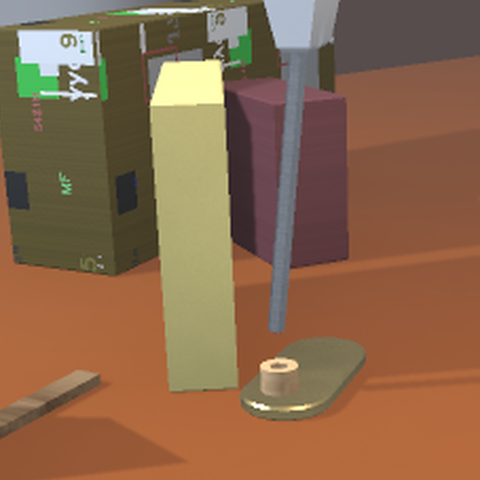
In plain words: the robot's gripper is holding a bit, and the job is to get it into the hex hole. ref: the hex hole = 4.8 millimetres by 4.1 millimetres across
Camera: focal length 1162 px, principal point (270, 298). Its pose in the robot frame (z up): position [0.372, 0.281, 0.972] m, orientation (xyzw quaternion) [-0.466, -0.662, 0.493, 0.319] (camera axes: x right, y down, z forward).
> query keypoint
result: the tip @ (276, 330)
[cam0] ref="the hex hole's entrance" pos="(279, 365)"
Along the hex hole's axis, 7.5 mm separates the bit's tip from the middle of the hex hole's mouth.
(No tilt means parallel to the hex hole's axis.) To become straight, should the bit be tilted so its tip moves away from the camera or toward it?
It should be tilted so its tip moves toward the camera.

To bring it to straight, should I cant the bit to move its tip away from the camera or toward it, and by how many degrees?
Tip toward the camera, 2°

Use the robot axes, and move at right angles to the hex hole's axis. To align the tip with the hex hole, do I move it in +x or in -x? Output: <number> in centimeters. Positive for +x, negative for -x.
0.4

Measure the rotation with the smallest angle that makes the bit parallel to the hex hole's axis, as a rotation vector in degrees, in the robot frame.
[7, 0, 0]

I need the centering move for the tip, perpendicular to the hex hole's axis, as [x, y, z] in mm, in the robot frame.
[4.0, 2.1, 0.0]

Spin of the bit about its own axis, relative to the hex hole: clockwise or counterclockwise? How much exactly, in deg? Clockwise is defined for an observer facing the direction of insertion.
Hard to tell from this view: probably between 44° clockwise and 12° counterclockwise. A closer look or another angle would help.

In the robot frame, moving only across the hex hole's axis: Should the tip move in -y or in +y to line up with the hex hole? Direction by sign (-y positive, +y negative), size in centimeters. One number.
-0.2

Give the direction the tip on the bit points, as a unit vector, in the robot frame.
[0.00, -0.12, -0.99]

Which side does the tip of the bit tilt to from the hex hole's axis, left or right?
left

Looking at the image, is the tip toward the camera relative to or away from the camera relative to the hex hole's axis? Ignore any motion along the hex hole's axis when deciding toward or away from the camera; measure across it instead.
away

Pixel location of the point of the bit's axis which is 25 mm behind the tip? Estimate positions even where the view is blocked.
(283, 233)

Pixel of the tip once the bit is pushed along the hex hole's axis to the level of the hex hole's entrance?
(277, 358)
